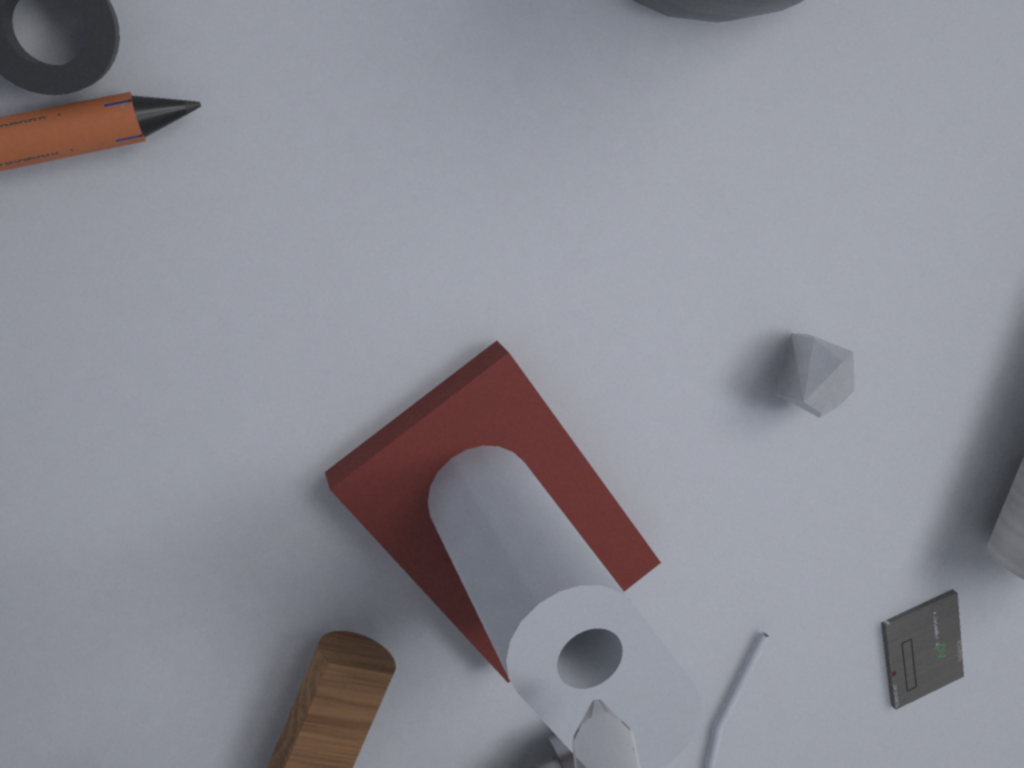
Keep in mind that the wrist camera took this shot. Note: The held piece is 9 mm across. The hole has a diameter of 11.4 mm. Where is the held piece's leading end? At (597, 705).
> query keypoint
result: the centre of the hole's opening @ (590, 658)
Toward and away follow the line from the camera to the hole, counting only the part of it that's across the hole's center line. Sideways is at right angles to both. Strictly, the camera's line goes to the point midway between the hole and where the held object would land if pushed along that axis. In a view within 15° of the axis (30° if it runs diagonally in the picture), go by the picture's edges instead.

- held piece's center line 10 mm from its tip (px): (604, 751)
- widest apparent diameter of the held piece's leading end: 15 px
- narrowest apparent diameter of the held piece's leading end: 12 px
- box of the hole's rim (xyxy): [557, 628, 622, 688]
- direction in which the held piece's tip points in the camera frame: [-0.02, -0.33, 0.94]
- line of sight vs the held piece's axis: 39 degrees
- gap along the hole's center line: 8.4 mm
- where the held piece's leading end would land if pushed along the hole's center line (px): (577, 672)
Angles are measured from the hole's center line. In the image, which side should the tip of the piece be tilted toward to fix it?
Left
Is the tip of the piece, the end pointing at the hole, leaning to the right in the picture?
Yes
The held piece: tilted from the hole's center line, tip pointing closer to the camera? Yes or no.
no
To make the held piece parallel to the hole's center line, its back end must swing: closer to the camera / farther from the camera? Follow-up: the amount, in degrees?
farther, 9 degrees
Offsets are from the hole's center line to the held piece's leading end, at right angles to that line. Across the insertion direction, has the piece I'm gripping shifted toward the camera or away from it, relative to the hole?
It has shifted away from the camera.
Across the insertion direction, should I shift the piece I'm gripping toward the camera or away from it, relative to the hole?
I should shift it toward the camera.
